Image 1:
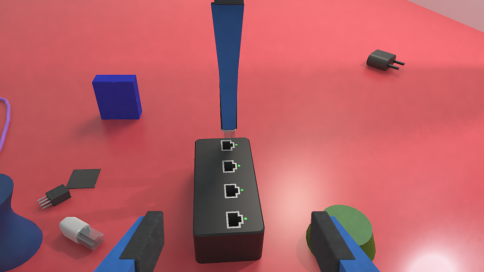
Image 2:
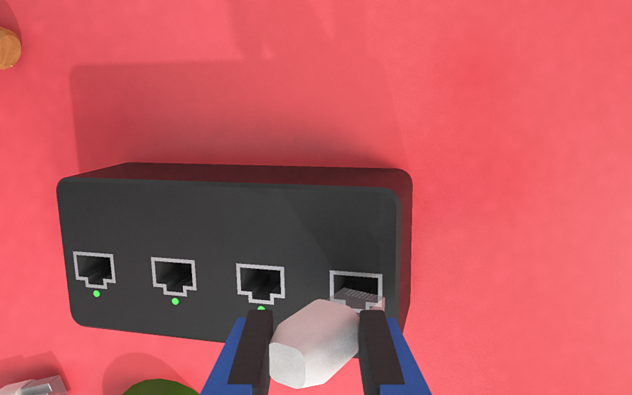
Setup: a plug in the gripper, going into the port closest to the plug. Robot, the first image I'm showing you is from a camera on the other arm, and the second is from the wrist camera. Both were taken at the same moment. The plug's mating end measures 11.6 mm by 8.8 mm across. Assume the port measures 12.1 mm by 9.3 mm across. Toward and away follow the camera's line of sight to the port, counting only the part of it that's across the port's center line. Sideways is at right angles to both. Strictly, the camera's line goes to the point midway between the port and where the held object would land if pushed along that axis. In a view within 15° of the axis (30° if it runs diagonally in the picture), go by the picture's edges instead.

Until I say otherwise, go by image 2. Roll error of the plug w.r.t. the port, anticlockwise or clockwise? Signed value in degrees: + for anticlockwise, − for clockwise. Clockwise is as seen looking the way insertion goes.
-1

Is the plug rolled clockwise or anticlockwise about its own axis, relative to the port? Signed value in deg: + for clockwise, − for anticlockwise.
+1

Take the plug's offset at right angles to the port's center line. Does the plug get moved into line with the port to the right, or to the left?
left

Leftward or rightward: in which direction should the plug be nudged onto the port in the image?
Leftward

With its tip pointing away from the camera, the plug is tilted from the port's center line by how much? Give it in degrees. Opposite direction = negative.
-7

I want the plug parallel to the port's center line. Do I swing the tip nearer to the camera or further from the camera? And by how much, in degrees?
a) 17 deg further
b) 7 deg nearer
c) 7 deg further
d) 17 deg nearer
c

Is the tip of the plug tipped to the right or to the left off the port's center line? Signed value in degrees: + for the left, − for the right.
-15

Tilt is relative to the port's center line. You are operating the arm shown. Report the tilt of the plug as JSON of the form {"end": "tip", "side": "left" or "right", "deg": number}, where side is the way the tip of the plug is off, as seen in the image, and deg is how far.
{"end": "tip", "side": "right", "deg": 15}
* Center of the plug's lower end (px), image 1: (227, 136)
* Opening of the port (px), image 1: (226, 145)
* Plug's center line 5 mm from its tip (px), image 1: (227, 133)
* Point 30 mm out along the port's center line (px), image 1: (226, 116)
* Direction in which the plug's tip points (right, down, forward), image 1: [-0.05, 0.59, 0.81]
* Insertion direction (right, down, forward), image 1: [-0.02, 0.79, 0.61]
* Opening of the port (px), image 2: (355, 288)
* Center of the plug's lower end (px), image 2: (364, 303)
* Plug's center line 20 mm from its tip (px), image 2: (324, 335)
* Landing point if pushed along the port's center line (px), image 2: (368, 293)
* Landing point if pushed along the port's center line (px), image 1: (227, 142)

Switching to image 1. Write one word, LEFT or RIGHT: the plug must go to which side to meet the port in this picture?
LEFT

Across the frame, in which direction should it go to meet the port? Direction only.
left

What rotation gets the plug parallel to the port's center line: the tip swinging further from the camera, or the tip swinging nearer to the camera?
Nearer

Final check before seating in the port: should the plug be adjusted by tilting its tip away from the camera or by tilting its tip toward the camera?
It should be adjusted by tilting its tip 16° toward the camera.
